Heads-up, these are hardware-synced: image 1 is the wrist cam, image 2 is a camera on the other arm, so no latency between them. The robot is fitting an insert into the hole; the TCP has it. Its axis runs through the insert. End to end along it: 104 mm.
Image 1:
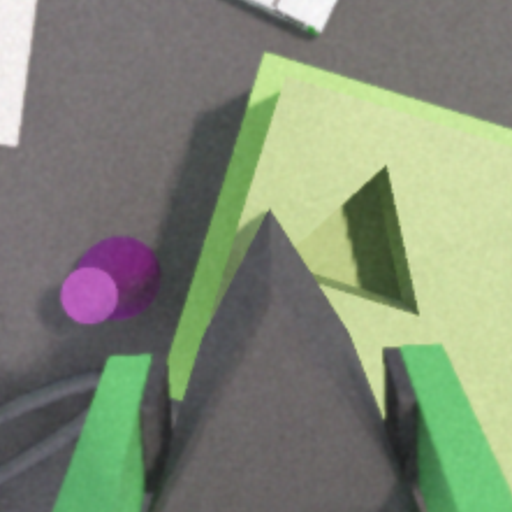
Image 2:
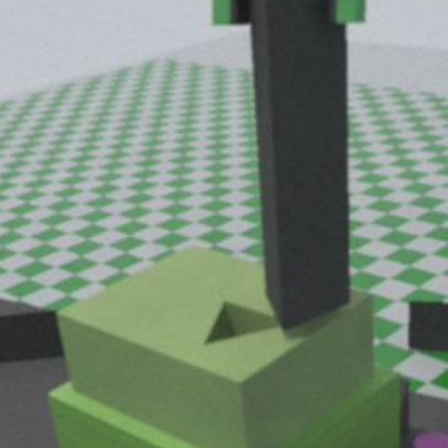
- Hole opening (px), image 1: (359, 249)
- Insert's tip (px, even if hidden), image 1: (273, 292)
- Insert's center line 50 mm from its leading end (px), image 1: (275, 343)
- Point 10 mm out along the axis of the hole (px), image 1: (363, 252)
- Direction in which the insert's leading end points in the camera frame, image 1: [0.04, -0.07, 1.00]
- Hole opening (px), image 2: (241, 322)
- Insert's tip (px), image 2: (299, 311)
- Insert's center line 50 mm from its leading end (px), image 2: (292, 138)
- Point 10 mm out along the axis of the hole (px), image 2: (238, 291)
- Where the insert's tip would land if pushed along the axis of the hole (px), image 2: (299, 316)
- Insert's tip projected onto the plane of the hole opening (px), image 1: (273, 291)
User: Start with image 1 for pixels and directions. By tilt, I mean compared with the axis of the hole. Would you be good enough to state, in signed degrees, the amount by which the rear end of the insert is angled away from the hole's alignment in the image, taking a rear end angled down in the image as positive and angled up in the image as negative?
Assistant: +3°
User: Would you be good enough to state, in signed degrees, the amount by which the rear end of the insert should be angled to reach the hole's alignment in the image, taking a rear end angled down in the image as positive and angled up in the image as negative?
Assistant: -3°
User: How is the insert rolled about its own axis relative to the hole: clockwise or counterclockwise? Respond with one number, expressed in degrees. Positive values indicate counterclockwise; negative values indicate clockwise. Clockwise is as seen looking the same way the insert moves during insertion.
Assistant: 20
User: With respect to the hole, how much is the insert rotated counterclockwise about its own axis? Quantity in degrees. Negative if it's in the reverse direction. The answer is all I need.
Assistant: 20
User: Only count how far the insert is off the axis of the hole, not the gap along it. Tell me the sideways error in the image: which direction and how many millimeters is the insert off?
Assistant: Left, 15.3 mm
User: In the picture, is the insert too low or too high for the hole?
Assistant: It's too low in the picture.
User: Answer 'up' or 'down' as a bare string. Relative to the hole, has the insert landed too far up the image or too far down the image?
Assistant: down
